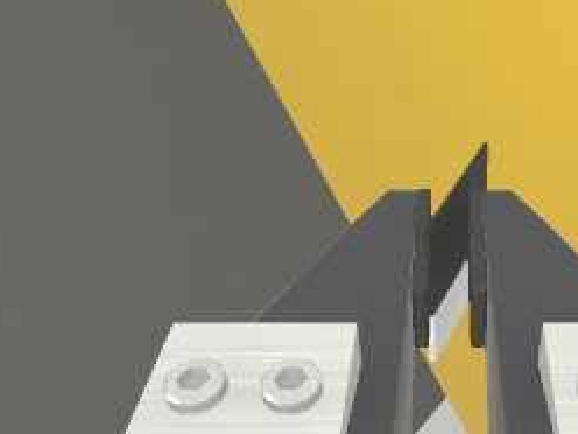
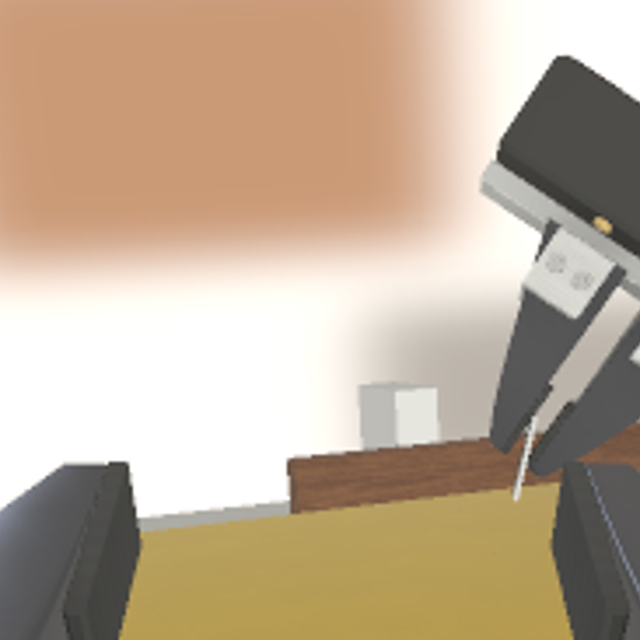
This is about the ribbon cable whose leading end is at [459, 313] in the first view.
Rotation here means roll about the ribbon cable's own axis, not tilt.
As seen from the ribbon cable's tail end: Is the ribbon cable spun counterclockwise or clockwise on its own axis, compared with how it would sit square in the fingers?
Clockwise
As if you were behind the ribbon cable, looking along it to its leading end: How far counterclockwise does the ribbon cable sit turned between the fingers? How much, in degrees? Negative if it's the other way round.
-22
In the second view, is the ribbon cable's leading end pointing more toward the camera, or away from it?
Toward
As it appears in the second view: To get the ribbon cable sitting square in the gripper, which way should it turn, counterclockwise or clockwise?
Clockwise
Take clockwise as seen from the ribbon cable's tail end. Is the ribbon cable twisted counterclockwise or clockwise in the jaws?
Clockwise
